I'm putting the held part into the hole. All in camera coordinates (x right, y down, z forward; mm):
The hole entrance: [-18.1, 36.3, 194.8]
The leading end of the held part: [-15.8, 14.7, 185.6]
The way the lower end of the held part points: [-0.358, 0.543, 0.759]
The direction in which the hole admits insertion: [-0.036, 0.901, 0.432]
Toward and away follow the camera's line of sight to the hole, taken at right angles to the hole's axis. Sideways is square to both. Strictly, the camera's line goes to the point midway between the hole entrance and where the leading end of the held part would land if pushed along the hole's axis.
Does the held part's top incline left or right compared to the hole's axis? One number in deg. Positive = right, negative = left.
17

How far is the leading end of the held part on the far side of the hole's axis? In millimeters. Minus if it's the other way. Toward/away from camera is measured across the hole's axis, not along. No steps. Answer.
0.9

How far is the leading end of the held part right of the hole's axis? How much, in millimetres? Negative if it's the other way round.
1.5

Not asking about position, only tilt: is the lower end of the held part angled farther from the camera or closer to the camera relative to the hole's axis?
Farther
